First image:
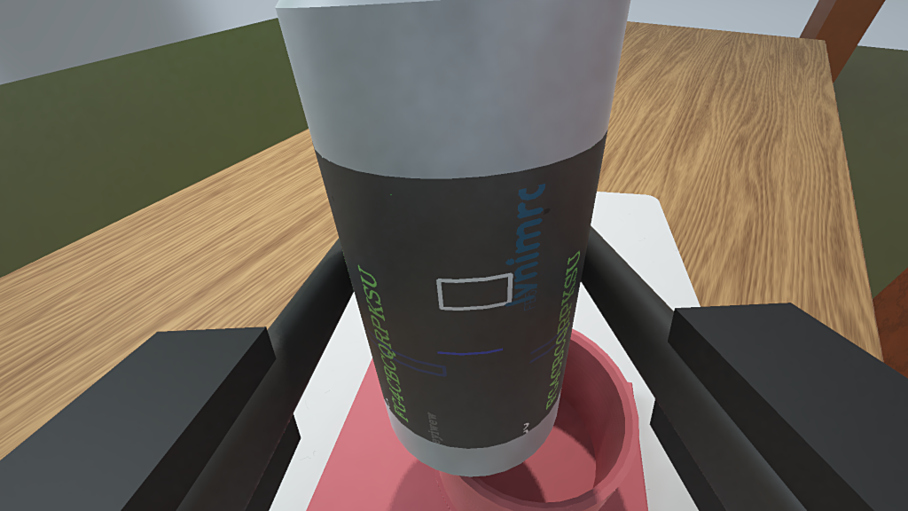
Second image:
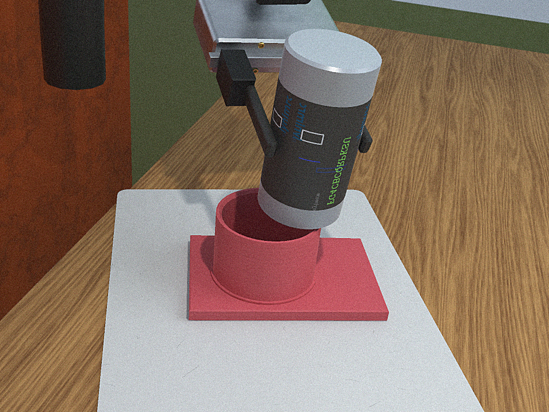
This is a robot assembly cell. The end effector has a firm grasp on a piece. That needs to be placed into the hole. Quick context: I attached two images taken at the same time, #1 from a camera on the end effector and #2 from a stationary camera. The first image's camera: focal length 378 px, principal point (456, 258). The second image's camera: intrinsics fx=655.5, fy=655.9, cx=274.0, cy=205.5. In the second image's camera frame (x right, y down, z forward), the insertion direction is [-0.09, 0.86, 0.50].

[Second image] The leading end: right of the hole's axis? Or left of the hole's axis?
right
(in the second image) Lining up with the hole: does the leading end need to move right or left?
left
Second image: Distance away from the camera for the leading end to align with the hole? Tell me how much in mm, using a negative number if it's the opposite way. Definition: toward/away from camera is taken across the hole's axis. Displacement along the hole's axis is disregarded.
-8.9
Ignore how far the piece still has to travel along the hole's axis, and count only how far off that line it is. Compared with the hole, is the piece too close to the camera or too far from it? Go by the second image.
Too far
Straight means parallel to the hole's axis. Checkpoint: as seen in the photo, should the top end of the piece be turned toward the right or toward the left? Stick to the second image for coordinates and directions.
left
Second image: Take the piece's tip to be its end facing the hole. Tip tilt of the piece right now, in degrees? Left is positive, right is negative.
+4°
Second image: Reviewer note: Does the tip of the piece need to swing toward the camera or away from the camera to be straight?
The tip needs to swing 6° toward the camera.
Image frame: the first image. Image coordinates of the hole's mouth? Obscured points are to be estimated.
(530, 396)
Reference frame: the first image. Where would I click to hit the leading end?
(471, 391)
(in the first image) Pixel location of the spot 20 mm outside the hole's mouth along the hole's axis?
(537, 368)
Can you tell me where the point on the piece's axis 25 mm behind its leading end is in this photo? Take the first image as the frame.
(469, 345)
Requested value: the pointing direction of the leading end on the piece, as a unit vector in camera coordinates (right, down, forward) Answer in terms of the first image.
[0.05, 0.81, 0.58]
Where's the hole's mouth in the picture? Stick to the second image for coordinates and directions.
(269, 213)
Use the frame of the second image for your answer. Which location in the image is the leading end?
(298, 204)
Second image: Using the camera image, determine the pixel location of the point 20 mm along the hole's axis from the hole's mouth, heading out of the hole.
(271, 189)
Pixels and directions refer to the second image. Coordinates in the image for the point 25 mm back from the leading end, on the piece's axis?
(305, 176)
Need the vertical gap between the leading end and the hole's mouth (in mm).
5.2
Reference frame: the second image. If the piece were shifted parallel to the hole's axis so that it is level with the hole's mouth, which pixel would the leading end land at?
(298, 210)
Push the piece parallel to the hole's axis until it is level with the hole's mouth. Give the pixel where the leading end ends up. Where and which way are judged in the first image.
(471, 398)
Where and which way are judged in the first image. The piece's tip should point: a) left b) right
a
